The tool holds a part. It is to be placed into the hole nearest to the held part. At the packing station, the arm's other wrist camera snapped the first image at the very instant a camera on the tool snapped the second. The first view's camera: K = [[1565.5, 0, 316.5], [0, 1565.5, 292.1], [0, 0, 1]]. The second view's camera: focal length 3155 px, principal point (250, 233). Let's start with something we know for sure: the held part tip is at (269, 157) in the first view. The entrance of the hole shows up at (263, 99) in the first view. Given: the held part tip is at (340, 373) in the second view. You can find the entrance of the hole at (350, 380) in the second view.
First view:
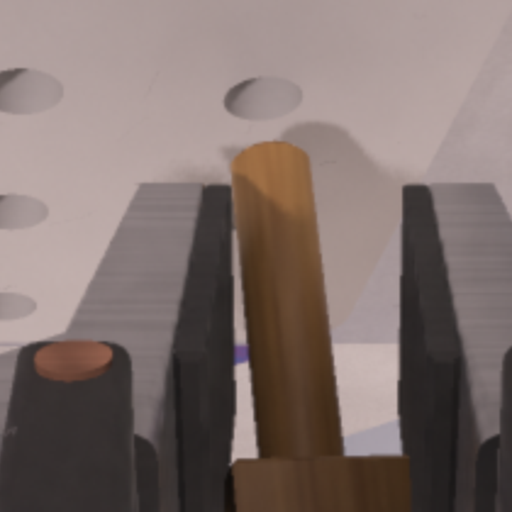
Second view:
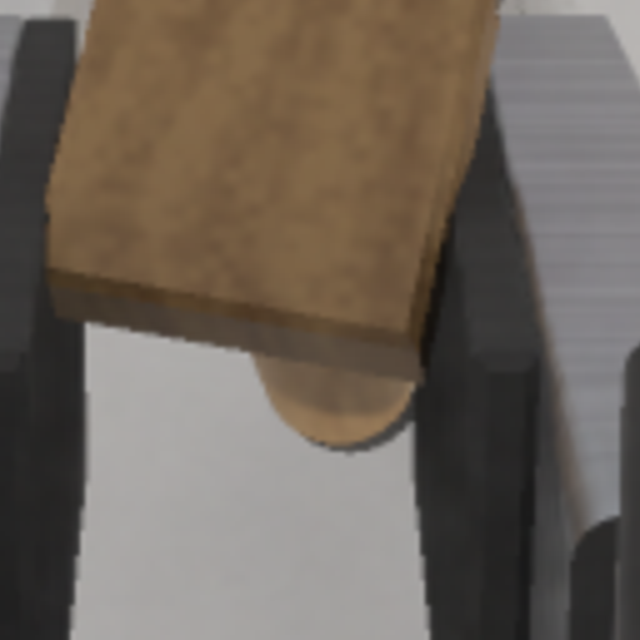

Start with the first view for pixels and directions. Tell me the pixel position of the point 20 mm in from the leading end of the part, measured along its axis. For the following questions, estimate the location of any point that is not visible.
(291, 366)

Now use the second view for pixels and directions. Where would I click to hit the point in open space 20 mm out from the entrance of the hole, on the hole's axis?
(315, 265)

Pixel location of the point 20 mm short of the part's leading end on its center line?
(301, 252)

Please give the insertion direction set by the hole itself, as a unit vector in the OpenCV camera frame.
[0.10, 0.29, 0.95]

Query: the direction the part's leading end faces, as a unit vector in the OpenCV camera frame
[0.10, 0.29, 0.95]

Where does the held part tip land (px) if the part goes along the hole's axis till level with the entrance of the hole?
(351, 409)

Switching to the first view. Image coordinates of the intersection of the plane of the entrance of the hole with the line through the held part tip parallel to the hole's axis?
(262, 90)

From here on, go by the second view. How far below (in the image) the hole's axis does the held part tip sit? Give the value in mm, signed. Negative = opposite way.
+1.5
